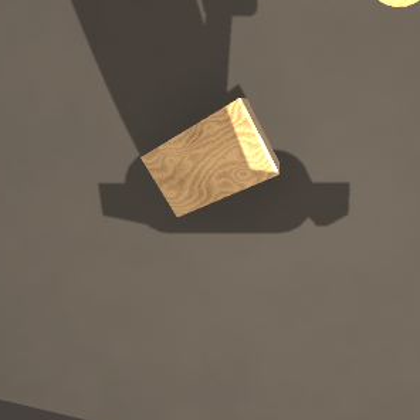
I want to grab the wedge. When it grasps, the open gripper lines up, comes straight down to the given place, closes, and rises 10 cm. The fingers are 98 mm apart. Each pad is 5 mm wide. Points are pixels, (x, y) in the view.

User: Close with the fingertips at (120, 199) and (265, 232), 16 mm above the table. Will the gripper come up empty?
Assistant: Yes.
